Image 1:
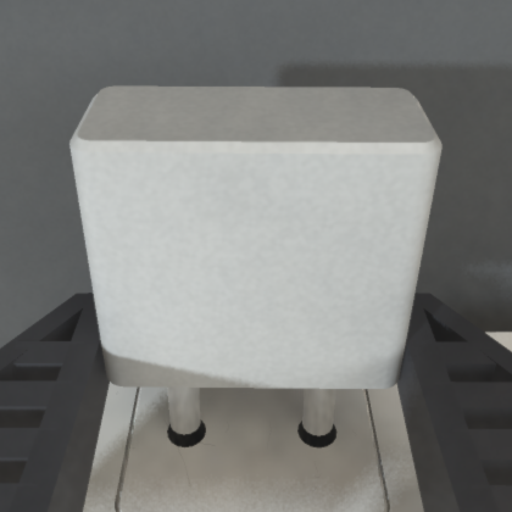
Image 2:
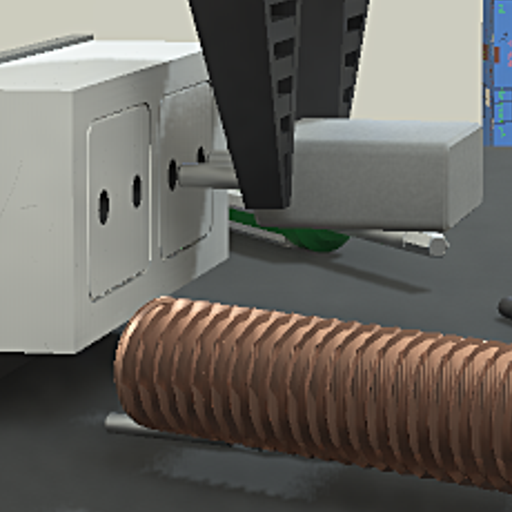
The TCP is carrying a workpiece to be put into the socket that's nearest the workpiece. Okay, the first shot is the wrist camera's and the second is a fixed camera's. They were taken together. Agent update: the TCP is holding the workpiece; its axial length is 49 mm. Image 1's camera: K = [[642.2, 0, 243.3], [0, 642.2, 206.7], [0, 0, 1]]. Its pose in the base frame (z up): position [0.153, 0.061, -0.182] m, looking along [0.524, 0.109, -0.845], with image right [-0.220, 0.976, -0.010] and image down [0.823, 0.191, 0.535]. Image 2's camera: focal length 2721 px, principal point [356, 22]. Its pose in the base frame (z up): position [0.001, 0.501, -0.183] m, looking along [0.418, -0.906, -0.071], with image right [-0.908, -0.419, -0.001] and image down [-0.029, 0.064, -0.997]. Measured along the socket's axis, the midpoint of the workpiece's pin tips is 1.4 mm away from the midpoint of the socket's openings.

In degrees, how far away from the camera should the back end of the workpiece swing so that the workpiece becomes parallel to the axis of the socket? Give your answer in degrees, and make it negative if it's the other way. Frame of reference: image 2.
1
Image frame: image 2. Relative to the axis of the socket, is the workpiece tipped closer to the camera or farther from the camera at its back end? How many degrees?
Closer, 1°
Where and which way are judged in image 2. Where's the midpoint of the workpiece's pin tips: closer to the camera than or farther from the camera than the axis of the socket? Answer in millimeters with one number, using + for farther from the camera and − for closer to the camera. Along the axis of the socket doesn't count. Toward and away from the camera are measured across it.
0.1
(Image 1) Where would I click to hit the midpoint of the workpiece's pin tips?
[251, 424]
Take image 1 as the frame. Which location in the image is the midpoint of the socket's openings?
[251, 431]
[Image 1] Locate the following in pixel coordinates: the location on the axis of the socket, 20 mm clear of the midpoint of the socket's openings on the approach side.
[251, 329]
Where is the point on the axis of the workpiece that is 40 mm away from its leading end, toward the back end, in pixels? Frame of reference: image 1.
[254, 185]
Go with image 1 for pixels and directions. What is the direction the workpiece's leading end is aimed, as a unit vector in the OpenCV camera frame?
[0.00, 0.84, 0.53]
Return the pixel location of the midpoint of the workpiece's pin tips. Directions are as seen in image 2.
[194, 168]
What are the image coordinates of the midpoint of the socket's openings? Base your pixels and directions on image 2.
[186, 168]
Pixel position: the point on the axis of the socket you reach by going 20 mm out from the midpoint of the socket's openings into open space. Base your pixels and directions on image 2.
[296, 171]
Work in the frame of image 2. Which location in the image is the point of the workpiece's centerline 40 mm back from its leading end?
[416, 174]
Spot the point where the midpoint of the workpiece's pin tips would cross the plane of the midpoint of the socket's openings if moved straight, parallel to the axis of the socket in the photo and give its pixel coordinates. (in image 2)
[186, 168]
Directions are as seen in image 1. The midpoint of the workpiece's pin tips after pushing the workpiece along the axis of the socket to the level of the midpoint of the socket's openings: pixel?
[251, 431]
